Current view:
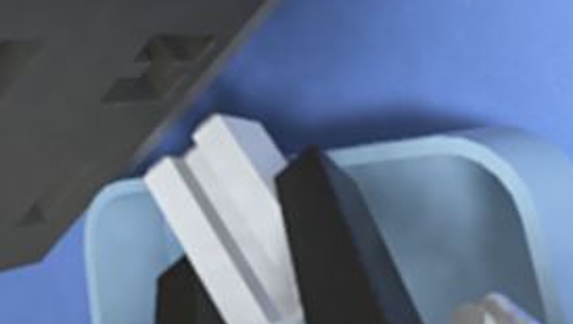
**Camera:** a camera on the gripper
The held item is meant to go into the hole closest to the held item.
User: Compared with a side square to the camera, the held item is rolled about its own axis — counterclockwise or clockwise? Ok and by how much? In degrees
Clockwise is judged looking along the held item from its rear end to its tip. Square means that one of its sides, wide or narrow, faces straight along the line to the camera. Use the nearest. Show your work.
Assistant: Across its tip, its midline runs from (169, 171) to (232, 118)
Square to the camera, that would run from (164, 169) to (236, 120)
So it's rolled about 20° counterclockwise
Answer: Counterclockwise, 20 degrees

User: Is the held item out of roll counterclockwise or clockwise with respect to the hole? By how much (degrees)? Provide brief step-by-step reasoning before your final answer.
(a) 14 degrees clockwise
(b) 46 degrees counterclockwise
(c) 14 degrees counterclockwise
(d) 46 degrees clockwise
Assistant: Across its tip, its midline runs from (169, 171) to (232, 118)
Matched to the hole, that would run from (175, 170) to (226, 117)
So it's rolled about 14° clockwise
Answer: a
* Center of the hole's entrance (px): (158, 70)
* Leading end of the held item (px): (200, 144)
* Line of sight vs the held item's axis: 72 degrees
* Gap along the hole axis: 16.6 mm
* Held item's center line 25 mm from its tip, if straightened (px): (286, 275)
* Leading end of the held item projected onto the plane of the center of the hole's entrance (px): (152, 70)
